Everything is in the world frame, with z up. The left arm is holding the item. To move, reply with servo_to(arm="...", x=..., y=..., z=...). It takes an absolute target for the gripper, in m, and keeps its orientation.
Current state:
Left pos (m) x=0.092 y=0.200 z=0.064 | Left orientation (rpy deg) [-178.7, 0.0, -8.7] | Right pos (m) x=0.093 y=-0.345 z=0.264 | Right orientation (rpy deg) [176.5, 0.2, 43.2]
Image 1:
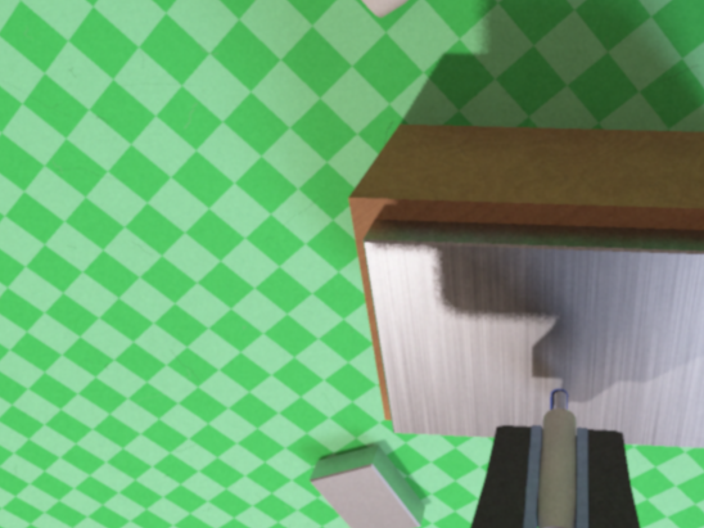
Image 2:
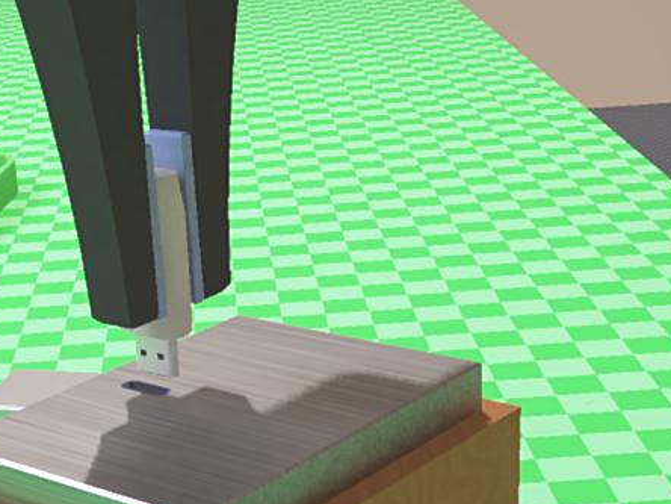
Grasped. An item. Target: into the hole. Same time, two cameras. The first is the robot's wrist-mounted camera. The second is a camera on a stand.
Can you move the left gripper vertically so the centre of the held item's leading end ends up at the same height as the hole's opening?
servo_to(arm="left", x=0.092, y=0.200, z=0.061)
